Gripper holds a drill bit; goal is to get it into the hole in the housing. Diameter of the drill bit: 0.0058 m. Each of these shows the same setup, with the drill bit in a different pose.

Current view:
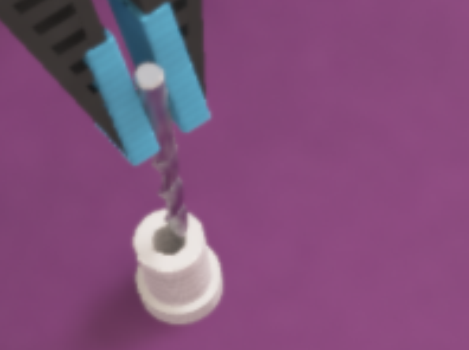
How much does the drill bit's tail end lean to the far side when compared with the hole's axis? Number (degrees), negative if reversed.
-4
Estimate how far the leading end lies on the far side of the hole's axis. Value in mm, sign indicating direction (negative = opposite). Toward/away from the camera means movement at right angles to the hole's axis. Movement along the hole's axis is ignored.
0.9
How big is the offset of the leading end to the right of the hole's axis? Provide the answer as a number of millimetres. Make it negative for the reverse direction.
2.6
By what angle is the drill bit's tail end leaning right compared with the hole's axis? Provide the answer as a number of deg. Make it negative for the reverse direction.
2
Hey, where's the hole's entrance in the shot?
(168, 239)
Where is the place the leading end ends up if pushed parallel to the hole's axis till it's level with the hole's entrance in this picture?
(178, 233)

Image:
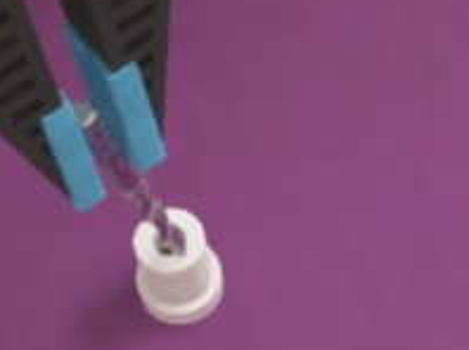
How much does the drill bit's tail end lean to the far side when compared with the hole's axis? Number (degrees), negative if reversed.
-3
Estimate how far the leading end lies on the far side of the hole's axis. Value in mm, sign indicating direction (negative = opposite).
-3.3
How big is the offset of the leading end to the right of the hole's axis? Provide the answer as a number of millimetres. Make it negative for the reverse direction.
1.5
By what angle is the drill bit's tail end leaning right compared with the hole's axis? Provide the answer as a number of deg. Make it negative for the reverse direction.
-9
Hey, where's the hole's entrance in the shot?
(168, 239)
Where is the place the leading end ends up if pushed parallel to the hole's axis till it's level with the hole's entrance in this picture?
(178, 250)

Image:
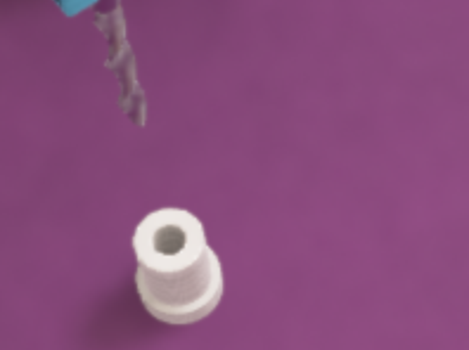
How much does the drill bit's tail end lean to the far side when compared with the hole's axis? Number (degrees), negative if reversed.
0
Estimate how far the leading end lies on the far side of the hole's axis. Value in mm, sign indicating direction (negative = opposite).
0.0
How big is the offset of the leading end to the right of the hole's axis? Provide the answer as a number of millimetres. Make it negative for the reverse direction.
0.0
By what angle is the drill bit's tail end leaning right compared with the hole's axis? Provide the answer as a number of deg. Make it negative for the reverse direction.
0
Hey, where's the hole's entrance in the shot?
(168, 239)
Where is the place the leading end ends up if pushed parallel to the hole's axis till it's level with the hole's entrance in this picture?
(168, 239)

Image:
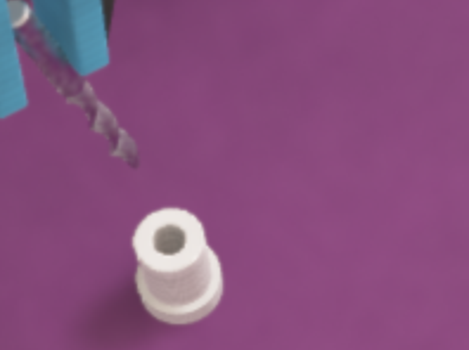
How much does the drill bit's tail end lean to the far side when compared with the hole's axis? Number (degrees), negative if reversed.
-5
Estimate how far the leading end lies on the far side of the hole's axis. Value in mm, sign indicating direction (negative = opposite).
7.9
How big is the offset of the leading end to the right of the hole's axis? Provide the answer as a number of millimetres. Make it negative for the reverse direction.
-3.2
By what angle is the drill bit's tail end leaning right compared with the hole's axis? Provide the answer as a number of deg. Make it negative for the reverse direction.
-10
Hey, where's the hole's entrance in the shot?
(168, 239)
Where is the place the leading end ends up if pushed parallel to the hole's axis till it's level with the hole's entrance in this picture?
(146, 213)
